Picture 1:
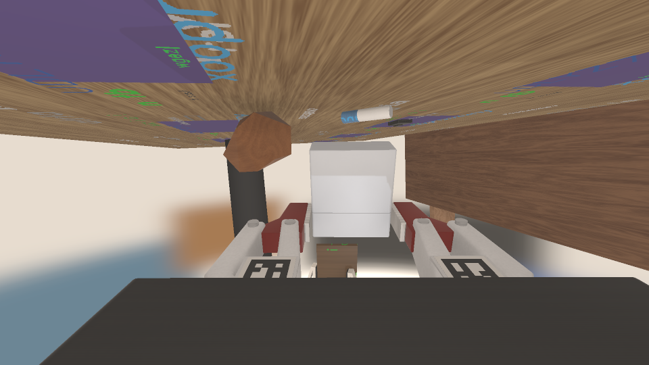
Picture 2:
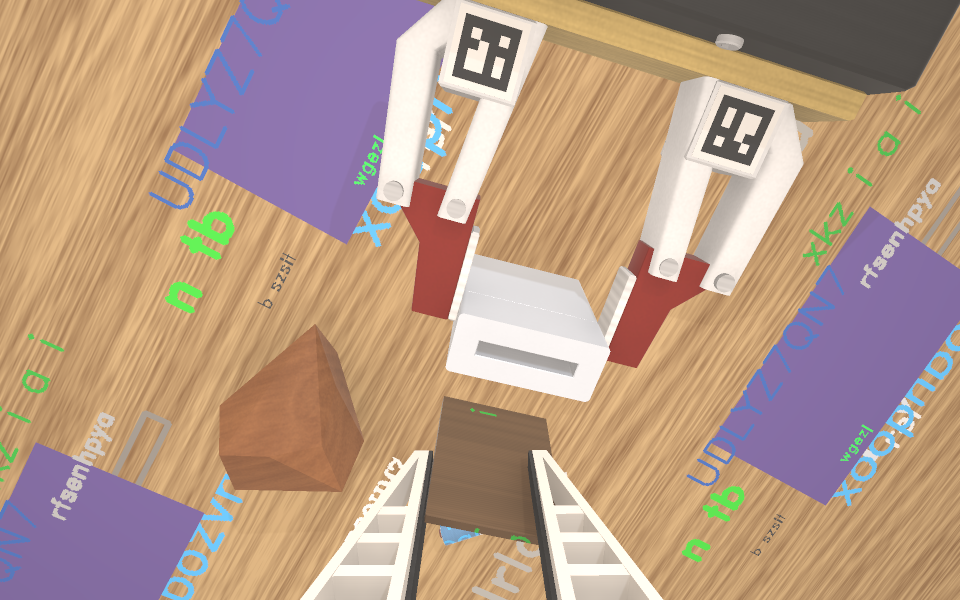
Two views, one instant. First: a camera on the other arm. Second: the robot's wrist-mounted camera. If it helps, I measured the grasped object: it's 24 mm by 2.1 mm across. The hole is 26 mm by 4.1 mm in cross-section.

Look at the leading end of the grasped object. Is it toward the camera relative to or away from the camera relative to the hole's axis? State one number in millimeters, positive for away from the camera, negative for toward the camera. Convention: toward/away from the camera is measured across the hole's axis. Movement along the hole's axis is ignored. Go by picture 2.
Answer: +3.6
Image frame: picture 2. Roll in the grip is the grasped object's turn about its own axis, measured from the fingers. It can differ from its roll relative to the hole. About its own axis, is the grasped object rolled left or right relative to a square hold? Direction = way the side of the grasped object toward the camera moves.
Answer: right
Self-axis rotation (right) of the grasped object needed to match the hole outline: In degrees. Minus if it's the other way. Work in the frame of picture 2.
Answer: 0
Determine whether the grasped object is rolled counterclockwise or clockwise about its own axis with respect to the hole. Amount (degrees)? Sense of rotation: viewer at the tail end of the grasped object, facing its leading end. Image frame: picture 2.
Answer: 0°
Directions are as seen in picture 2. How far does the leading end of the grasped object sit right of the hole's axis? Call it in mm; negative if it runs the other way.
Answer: -8.6
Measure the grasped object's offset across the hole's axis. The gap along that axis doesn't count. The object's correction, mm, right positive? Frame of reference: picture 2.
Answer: 8.6 mm
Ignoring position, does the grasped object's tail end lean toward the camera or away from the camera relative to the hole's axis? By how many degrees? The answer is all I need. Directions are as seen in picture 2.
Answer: 0°
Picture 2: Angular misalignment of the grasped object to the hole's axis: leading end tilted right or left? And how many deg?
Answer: 0°
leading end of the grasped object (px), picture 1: (336, 244)
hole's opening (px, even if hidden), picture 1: (349, 228)
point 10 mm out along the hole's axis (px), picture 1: (349, 243)
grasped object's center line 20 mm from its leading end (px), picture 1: (336, 271)
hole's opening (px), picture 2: (526, 359)
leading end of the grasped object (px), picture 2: (494, 410)
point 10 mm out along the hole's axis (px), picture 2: (529, 382)
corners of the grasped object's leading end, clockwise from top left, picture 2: (444, 395), (546, 418), (543, 425), (442, 402)
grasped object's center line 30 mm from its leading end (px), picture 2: (495, 522)
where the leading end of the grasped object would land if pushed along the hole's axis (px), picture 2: (494, 373)
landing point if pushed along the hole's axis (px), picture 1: (336, 222)
